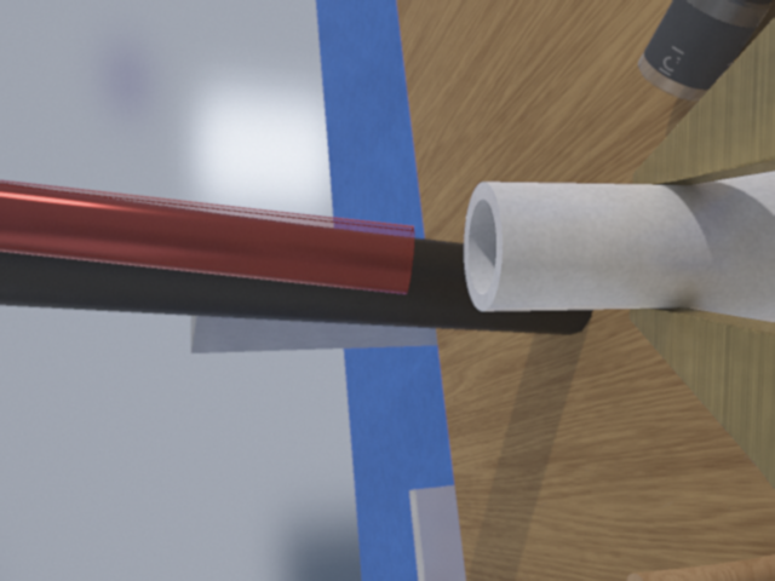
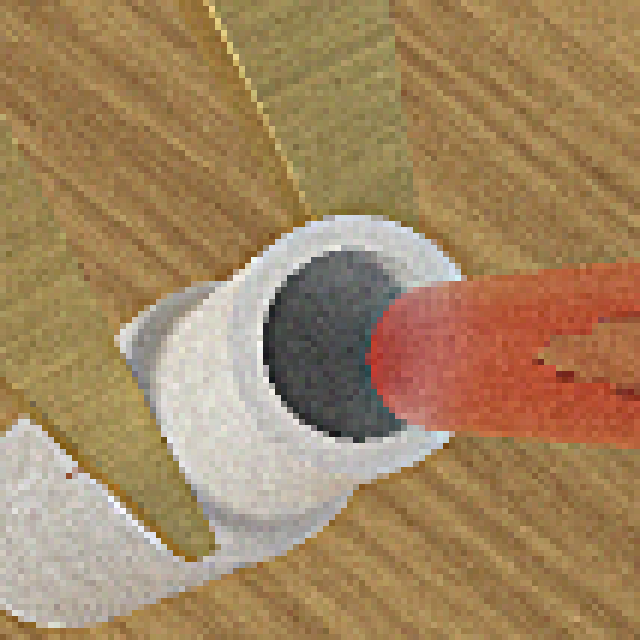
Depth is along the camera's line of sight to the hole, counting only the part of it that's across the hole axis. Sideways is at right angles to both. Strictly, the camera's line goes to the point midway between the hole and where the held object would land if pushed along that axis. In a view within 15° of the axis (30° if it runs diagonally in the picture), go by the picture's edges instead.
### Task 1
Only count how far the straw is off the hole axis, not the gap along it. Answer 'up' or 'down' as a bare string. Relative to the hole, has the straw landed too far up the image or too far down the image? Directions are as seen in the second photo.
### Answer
down

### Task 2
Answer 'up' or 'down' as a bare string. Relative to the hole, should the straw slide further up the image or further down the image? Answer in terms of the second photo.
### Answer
up

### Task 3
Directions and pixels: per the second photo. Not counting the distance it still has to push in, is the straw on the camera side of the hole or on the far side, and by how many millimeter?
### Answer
On the far side, 1.9 mm.

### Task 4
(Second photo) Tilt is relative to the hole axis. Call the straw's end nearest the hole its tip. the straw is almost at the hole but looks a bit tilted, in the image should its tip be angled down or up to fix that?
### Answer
its tip should be angled down.

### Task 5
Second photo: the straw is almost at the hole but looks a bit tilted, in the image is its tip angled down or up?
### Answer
its tip is angled up.

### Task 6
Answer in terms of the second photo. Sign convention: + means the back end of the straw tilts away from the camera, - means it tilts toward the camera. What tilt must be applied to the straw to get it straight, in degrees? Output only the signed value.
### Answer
+6.5
